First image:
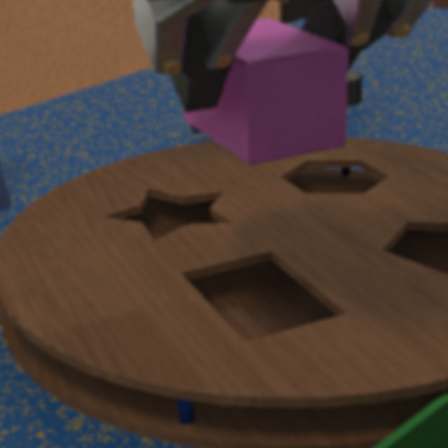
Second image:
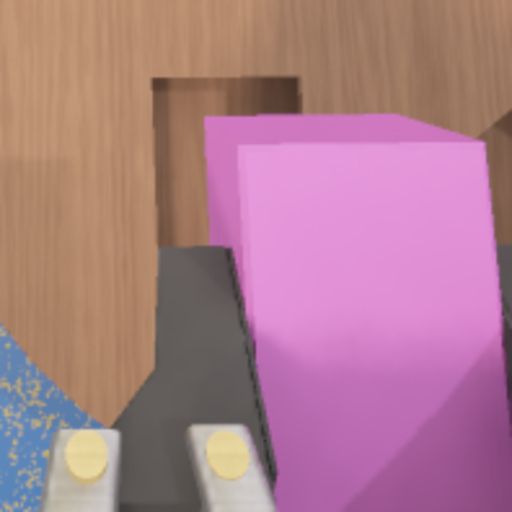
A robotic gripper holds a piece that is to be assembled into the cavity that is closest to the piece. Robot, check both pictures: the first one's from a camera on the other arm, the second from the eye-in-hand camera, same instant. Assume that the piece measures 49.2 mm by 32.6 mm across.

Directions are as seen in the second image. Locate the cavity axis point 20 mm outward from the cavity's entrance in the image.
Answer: (248, 211)

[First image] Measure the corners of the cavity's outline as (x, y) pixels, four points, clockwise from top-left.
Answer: (180, 272), (271, 251), (346, 313), (244, 341)

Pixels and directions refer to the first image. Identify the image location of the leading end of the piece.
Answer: (261, 133)

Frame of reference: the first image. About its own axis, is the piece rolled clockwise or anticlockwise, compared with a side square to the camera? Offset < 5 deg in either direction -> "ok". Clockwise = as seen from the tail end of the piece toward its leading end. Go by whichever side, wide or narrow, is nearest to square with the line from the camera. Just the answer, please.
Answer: anticlockwise

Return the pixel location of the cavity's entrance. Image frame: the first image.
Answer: (259, 292)

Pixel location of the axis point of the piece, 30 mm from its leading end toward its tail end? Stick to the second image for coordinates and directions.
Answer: (376, 344)

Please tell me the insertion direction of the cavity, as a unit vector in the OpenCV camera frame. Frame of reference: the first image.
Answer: [0.05, 0.90, 0.43]

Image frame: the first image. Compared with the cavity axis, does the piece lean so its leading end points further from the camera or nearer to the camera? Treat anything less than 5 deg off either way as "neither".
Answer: neither

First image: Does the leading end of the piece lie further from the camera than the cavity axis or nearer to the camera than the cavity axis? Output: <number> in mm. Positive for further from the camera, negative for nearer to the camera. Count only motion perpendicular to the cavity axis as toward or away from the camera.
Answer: 1.1

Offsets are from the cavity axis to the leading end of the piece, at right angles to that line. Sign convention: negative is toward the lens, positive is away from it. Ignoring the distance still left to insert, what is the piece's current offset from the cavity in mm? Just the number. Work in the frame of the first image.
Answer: 1.1

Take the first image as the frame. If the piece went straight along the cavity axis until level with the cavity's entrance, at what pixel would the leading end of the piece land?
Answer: (264, 290)

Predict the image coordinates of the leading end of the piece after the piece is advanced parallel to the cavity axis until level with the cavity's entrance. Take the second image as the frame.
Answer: (240, 189)

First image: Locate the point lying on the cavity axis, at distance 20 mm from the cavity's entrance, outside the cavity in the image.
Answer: (258, 239)

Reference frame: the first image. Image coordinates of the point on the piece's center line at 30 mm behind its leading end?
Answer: (259, 39)

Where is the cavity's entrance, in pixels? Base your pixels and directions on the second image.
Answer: (231, 190)

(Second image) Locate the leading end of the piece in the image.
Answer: (308, 266)
